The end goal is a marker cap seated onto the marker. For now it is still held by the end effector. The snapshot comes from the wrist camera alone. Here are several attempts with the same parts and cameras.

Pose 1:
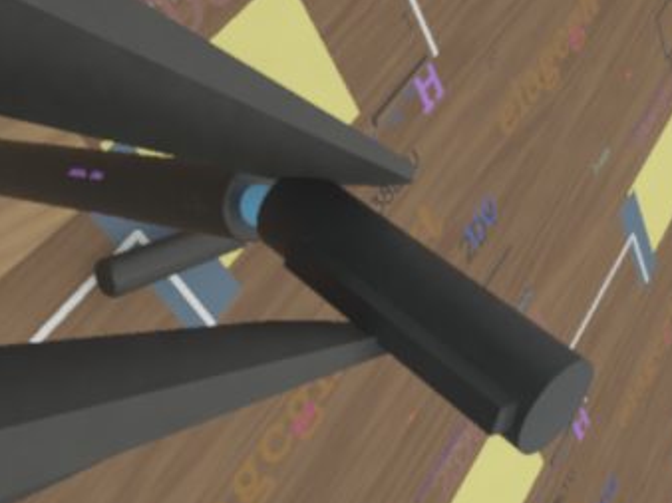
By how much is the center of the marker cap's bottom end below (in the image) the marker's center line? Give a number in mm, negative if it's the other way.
0
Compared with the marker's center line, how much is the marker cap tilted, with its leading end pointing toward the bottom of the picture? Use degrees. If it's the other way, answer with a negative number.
-22

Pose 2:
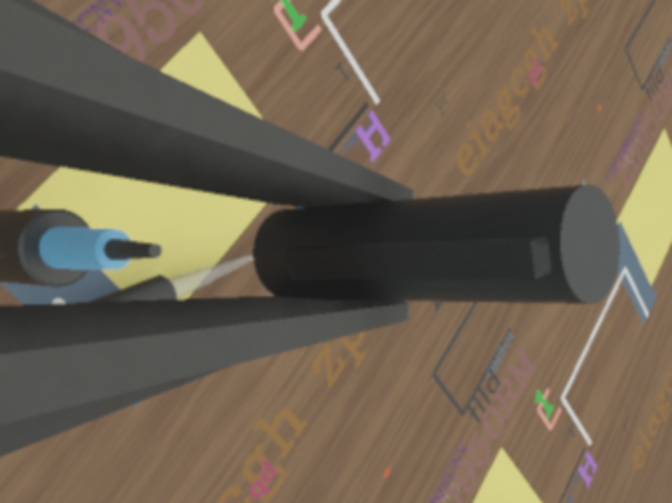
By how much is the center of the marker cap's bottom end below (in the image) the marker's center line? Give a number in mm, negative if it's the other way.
0
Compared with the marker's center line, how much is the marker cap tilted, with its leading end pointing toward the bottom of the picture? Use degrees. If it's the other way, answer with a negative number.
2

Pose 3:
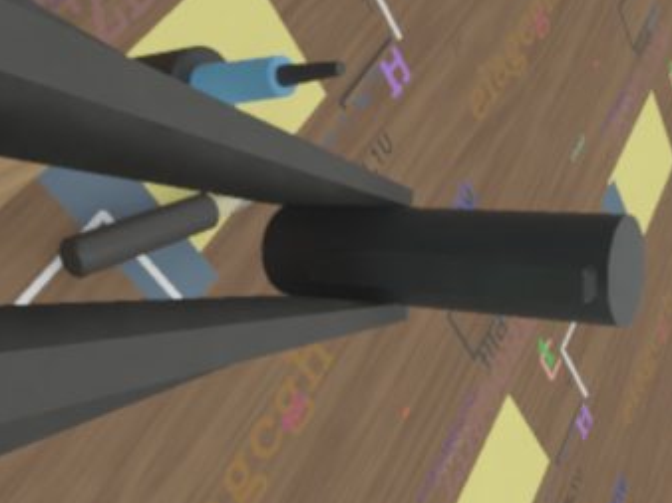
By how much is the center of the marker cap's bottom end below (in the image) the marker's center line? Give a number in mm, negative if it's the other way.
23
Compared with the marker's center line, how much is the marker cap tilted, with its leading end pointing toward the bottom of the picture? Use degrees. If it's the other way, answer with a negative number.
-3

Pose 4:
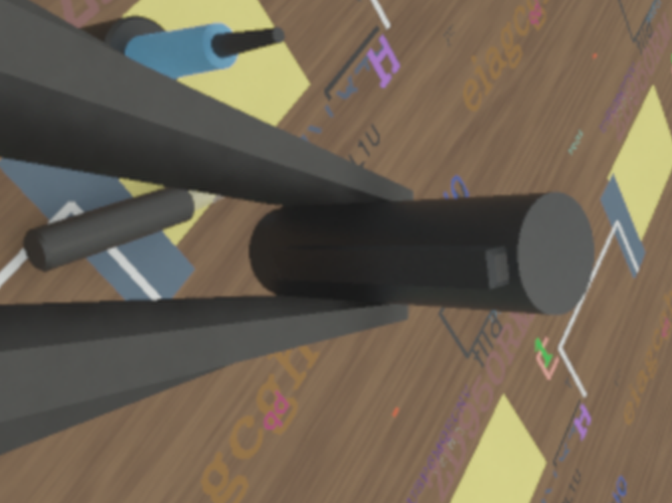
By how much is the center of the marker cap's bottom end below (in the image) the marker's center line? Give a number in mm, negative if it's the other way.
27
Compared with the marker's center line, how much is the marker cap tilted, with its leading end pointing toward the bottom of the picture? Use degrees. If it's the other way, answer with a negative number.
2

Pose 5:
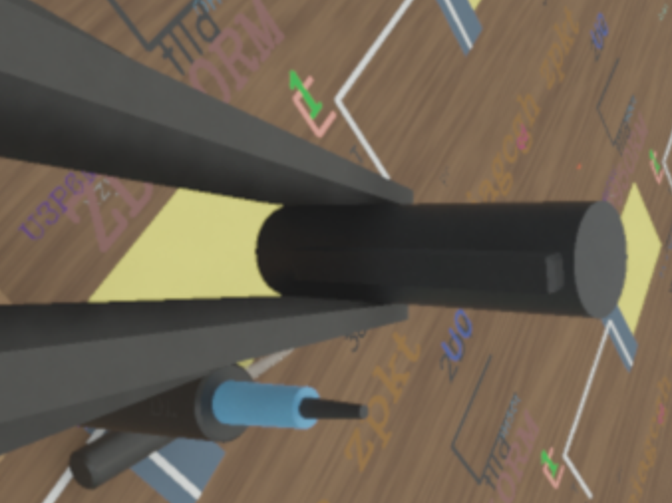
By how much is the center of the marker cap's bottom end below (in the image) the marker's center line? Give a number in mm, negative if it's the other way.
-21
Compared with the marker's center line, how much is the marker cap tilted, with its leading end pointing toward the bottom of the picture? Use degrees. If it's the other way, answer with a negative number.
-4

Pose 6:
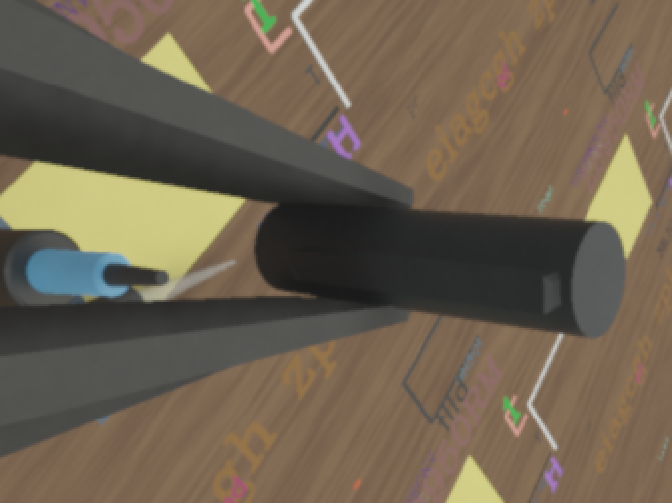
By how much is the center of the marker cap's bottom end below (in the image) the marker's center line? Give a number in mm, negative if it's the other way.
-5
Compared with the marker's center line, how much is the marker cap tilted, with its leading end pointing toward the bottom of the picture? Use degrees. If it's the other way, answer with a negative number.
-3
